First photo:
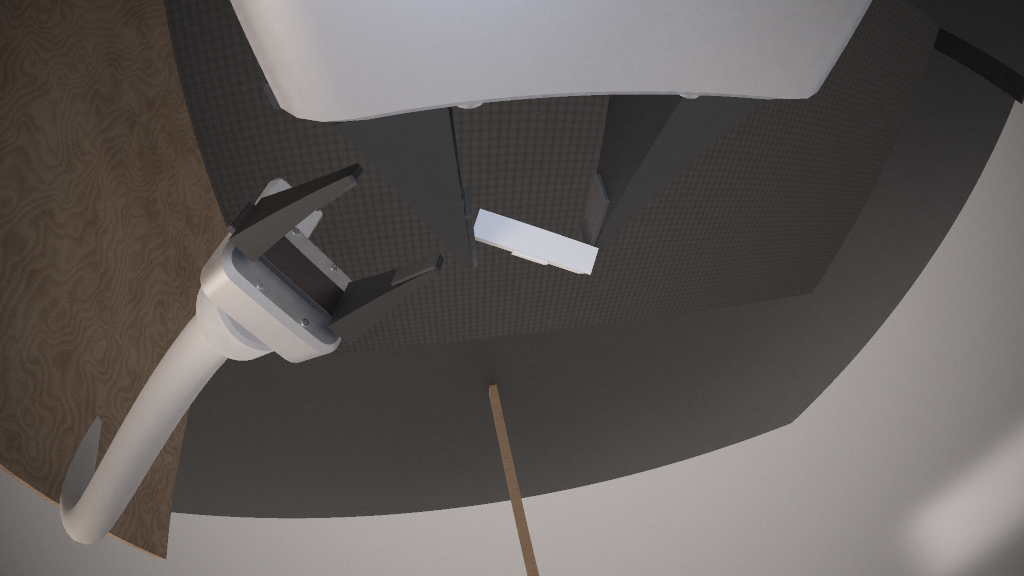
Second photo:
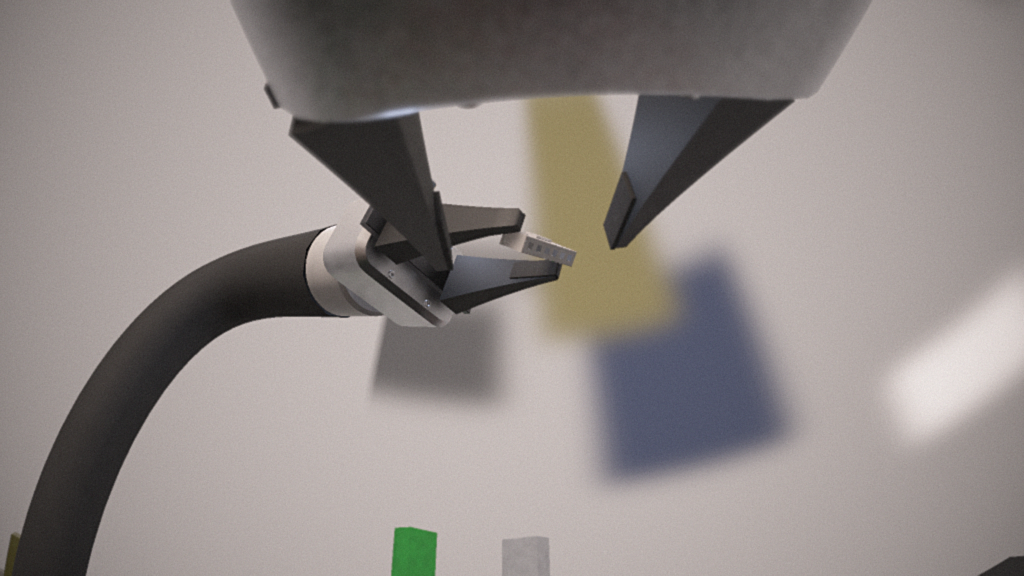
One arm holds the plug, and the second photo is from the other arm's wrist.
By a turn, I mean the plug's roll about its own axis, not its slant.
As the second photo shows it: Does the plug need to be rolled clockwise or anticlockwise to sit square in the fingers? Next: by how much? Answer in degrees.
25 deg clockwise

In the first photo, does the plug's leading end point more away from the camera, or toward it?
Away

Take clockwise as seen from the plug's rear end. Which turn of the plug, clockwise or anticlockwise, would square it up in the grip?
Anticlockwise

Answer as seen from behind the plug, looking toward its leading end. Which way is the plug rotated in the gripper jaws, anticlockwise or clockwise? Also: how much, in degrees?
25 deg clockwise
